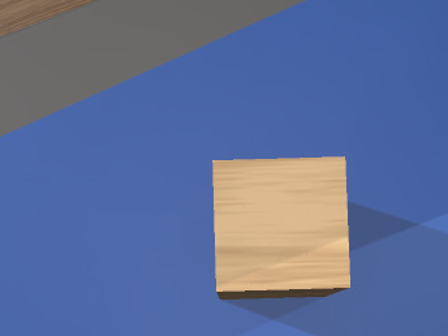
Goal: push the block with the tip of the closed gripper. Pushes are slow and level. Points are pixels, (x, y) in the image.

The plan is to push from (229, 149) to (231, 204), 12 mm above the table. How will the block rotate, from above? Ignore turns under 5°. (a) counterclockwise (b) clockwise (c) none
a
